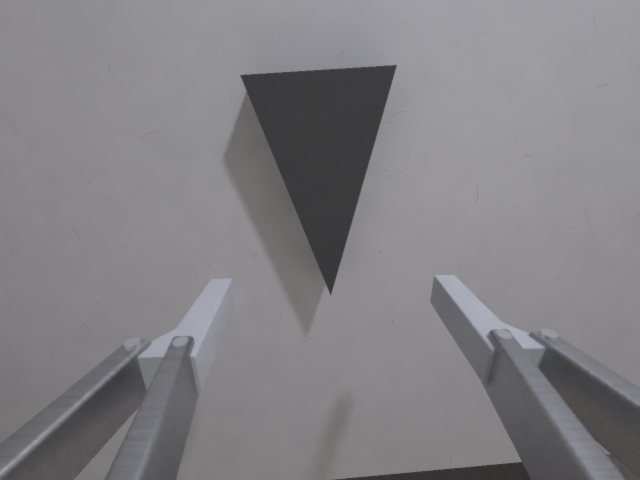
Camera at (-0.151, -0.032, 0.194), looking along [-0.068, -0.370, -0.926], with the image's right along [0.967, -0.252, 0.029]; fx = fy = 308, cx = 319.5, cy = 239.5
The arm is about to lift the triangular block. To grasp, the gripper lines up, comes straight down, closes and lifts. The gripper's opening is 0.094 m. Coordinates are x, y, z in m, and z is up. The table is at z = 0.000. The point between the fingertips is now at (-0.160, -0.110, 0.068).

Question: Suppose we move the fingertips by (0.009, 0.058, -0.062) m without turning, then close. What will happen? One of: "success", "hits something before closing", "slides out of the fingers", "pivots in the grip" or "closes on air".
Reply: success

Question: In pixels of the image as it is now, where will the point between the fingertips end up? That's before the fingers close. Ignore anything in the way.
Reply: (318, 150)

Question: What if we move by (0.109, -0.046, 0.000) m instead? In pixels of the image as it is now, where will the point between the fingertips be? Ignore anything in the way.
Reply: (565, 316)

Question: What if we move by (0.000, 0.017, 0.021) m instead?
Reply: (327, 282)
